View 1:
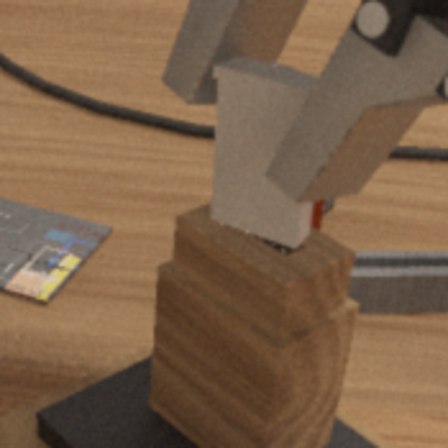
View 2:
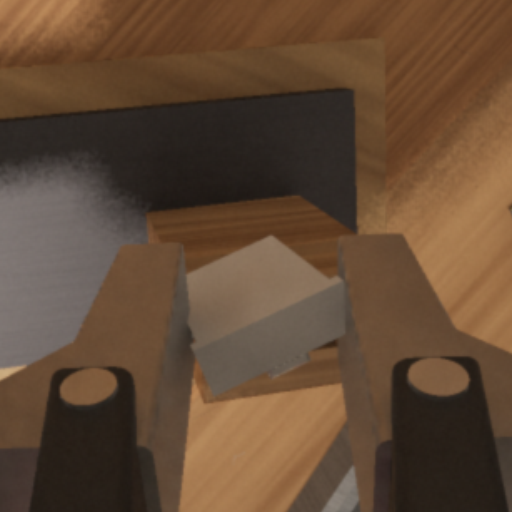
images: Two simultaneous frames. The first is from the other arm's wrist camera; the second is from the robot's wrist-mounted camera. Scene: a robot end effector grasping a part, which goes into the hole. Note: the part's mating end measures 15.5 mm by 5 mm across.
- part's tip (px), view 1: (259, 227)
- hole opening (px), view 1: (265, 232)
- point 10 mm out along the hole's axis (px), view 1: (271, 185)
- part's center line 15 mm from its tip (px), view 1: (266, 147)
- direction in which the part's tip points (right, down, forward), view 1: [-0.02, 0.81, 0.59]
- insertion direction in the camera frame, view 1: [-0.06, 0.83, 0.55]
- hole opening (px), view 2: (290, 337)
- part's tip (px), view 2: (226, 274)
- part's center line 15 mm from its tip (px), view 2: (250, 304)
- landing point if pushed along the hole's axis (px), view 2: (208, 250)
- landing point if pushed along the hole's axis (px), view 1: (251, 292)
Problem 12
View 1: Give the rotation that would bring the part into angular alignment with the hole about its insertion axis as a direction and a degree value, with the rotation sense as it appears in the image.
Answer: clockwise 18 deg
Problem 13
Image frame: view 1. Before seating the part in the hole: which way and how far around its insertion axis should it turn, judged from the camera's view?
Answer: clockwise 18°
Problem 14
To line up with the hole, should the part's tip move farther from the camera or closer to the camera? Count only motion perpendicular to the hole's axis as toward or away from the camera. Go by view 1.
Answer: farther
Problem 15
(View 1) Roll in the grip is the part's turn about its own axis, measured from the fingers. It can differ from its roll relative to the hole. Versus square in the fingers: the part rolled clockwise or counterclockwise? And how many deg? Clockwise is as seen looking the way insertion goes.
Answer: 20° counterclockwise
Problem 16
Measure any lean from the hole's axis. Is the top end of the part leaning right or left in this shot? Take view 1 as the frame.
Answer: Left.
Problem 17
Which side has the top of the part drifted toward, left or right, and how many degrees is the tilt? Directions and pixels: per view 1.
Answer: Left, 2°
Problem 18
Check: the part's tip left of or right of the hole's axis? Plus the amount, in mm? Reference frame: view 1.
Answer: 1.0 mm left
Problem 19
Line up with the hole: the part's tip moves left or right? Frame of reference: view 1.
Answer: right
